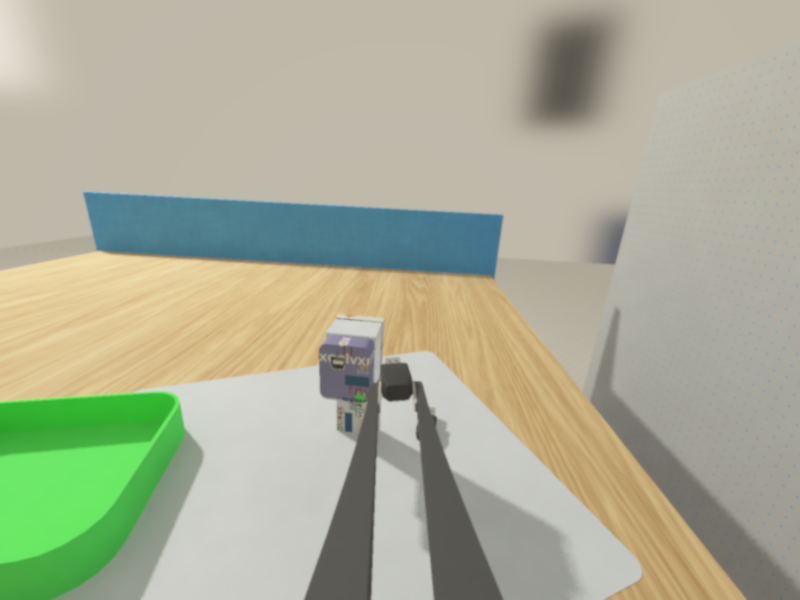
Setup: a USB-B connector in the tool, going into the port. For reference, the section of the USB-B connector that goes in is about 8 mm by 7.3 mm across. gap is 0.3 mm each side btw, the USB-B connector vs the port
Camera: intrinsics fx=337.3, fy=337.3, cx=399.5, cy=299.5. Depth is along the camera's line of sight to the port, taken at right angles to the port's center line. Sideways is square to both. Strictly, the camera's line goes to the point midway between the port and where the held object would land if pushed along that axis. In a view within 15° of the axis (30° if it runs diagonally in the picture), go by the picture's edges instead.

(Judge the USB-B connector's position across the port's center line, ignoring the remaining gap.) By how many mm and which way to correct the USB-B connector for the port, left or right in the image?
28.6 mm left
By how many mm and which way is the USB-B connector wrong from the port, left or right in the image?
28.6 mm right
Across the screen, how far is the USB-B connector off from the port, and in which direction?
28.6 mm to the right
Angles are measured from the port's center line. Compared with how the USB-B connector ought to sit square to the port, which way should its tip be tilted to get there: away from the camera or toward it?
Toward it
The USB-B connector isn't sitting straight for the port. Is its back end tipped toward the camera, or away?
Toward
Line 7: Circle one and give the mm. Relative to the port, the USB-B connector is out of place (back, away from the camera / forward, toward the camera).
Forward, toward the camera, 24.3 mm
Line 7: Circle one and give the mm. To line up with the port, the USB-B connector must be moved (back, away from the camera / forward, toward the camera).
Back, away from the camera, 24.3 mm
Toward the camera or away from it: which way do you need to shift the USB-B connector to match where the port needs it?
Away
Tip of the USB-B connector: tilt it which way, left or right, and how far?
8° to the right
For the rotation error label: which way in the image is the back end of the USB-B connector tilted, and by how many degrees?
Right, 8°
